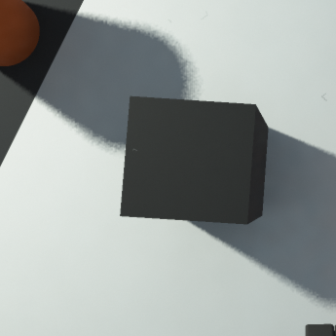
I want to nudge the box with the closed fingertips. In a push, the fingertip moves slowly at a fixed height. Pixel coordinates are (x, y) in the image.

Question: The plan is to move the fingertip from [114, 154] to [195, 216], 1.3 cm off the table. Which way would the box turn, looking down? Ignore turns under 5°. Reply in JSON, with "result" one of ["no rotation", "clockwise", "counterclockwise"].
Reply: {"result": "counterclockwise"}
